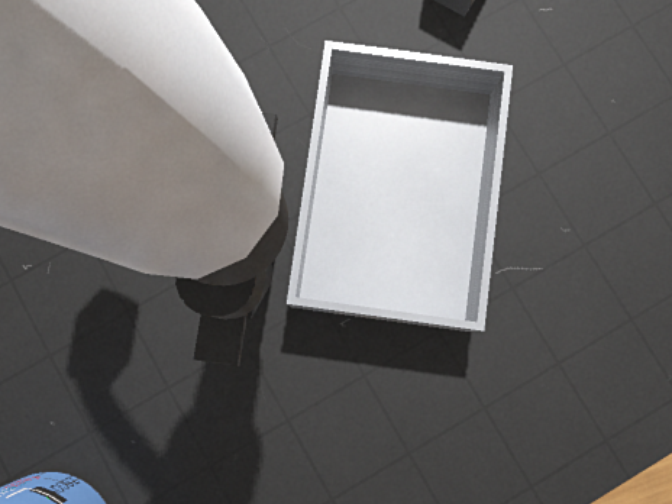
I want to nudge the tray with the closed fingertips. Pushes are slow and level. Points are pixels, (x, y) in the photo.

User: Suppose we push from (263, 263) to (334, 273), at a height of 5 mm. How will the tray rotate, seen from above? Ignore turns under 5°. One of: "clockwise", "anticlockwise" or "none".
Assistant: anticlockwise
